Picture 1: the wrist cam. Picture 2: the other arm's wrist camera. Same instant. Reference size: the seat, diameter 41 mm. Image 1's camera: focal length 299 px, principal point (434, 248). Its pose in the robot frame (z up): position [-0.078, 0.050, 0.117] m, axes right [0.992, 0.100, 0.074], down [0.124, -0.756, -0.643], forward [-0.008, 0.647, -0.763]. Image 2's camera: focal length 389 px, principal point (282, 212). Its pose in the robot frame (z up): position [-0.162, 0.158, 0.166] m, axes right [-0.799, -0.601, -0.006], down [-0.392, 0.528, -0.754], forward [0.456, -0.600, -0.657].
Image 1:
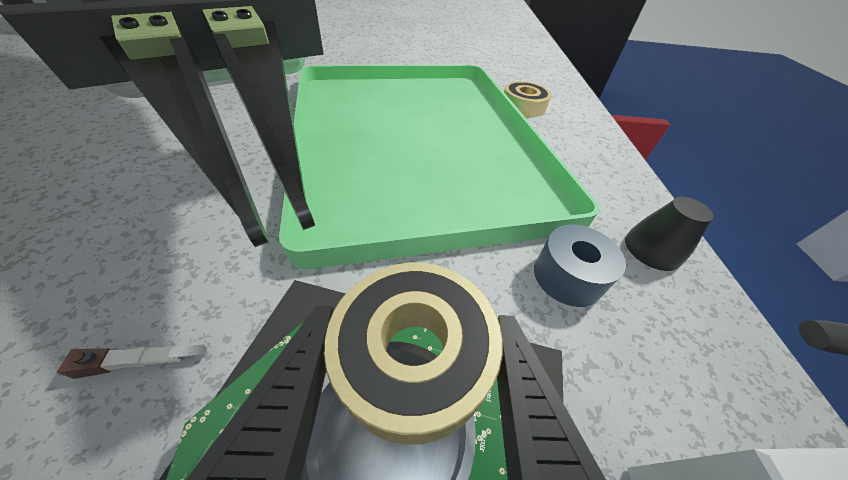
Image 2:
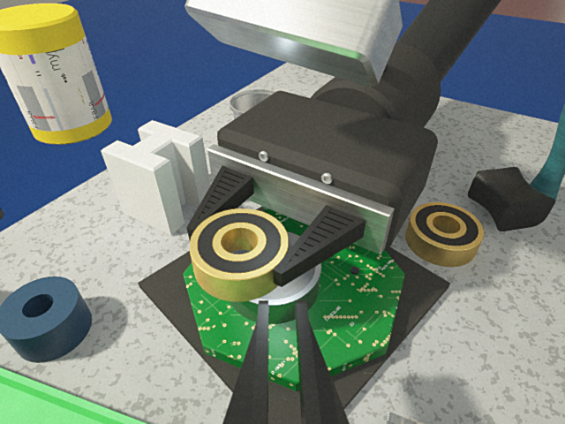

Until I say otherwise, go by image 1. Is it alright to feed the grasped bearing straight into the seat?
No. Shift the grasped bearing 6.1 mm left and 14.8 mm down in the image. Then guide it straight in.
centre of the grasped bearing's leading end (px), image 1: (414, 354)
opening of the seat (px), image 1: (388, 426)
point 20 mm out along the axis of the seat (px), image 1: (383, 408)
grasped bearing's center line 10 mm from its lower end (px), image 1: (414, 338)
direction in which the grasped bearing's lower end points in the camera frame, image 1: [-0.05, 0.64, 0.77]
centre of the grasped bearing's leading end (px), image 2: (241, 262)
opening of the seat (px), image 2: (272, 264)
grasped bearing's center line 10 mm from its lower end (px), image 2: (240, 246)
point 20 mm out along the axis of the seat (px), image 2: (271, 233)
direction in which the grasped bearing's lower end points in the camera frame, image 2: [-0.02, 0.75, 0.66]
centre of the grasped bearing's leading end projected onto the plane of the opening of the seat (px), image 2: (243, 280)
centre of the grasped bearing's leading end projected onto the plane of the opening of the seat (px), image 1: (413, 368)

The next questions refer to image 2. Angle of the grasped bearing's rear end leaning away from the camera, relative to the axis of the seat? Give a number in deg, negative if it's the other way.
-1
